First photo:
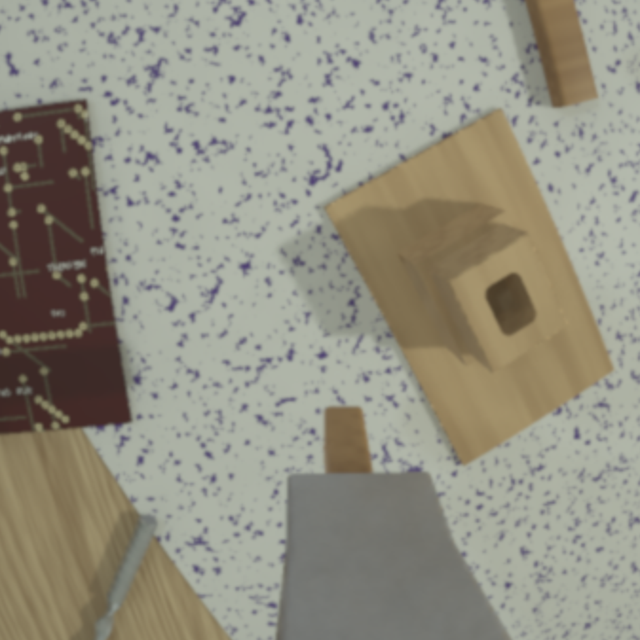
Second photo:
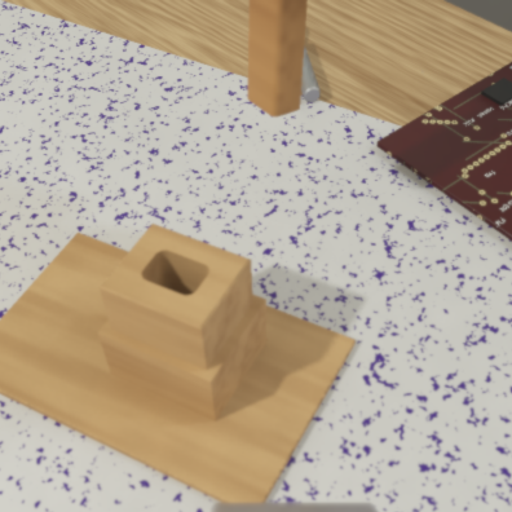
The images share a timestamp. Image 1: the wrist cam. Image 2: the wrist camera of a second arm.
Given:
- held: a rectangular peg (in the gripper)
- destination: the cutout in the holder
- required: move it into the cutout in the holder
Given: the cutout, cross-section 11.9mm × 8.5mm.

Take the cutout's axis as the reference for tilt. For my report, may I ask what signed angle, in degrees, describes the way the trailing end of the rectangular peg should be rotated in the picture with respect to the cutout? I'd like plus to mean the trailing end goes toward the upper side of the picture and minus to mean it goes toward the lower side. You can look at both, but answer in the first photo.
+6.4°
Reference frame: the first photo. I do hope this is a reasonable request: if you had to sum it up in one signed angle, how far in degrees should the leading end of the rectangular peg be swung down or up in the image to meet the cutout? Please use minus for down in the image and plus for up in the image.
-6.4°
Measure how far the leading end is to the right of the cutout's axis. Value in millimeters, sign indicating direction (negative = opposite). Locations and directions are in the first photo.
-35.8
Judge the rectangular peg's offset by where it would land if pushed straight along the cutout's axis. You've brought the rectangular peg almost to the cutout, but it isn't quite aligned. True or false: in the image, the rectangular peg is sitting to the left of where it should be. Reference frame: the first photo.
True
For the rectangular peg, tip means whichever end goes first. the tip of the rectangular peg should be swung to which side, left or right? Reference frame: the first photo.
left
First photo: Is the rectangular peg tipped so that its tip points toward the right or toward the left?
Its tip points toward the right.
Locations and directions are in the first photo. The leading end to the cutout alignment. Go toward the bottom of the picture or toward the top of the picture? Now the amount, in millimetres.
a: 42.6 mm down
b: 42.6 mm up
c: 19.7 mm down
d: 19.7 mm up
d
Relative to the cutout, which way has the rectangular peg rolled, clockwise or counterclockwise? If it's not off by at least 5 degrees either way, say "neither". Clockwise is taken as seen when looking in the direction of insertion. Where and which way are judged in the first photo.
Clockwise
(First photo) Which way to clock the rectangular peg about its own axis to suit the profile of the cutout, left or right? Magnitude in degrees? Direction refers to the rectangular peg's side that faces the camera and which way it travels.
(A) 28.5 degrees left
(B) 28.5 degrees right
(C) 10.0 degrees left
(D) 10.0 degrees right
A
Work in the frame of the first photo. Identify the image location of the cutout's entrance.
(511, 304)
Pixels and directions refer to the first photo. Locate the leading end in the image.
(343, 430)
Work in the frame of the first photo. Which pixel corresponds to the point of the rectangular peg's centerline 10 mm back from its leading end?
(346, 460)
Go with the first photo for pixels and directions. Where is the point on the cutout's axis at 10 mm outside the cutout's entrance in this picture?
(532, 317)
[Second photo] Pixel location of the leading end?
(273, 103)
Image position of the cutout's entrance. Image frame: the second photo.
(175, 272)
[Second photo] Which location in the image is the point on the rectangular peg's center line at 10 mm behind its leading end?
(275, 53)
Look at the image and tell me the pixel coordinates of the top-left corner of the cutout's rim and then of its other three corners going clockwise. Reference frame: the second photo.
(160, 247), (213, 267), (190, 298), (137, 276)
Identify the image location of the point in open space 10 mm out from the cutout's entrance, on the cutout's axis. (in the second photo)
(169, 234)
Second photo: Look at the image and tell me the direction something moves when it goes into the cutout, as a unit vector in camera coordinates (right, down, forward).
[0.06, 0.55, 0.83]
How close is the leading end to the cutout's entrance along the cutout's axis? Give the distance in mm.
10.3 mm
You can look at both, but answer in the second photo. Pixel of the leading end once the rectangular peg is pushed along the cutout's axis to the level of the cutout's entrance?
(273, 144)
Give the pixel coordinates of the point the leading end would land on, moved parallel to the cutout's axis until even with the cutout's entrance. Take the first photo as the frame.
(333, 409)
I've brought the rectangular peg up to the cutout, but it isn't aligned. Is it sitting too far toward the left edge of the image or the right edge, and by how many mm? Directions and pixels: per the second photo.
The right edge, 21.5 mm
